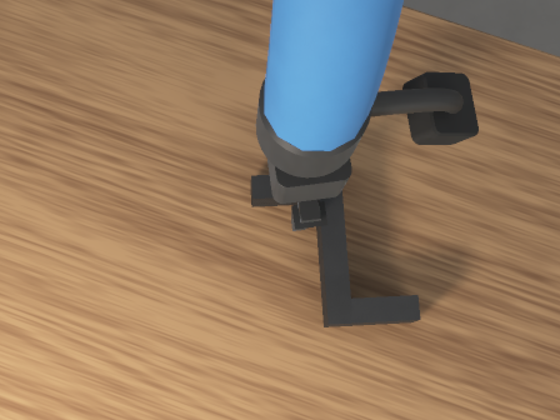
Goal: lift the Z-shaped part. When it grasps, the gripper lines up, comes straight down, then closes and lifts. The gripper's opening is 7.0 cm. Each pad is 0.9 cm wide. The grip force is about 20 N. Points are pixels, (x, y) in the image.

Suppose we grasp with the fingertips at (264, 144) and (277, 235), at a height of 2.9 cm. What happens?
It's held firmly, and lifts cleanly.
